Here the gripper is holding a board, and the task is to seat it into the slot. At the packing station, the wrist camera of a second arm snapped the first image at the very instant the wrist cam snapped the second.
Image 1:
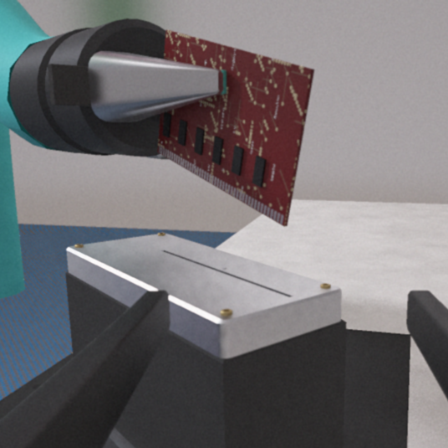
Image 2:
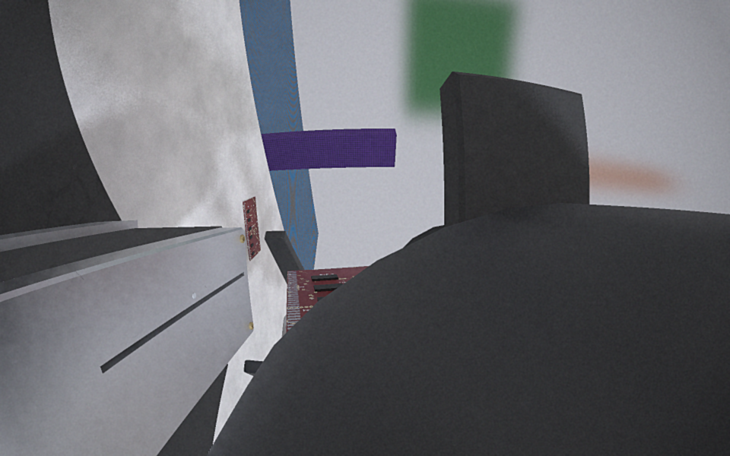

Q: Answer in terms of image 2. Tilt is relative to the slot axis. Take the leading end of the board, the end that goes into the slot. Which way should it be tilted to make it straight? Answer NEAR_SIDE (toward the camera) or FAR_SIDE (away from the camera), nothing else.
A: FAR_SIDE

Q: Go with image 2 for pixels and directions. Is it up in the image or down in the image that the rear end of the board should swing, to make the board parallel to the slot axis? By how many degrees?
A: Down, 5 degrees

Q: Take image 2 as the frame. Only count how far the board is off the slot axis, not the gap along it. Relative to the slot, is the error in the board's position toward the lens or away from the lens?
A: Toward the lens

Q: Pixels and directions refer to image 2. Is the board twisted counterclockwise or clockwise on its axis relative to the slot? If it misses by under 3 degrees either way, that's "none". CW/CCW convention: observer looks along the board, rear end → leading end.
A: none
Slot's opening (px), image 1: (217, 270)
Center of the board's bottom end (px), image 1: (213, 184)
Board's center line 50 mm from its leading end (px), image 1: (227, 60)
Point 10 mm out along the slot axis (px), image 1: (216, 247)
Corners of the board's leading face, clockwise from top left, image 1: (159, 154), (162, 154), (283, 224), (279, 224)
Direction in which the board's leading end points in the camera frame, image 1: [-0.16, 0.91, 0.39]
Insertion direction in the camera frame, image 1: [-0.01, 0.97, 0.23]
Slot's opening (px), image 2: (195, 305)
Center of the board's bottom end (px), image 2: (286, 309)
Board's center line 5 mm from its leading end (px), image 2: (302, 308)
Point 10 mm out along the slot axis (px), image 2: (219, 307)
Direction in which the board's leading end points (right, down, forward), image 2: [-0.97, 0.04, -0.24]
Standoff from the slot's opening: 0.0359 m
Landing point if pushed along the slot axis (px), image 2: (187, 303)
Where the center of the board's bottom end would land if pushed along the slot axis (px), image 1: (215, 267)
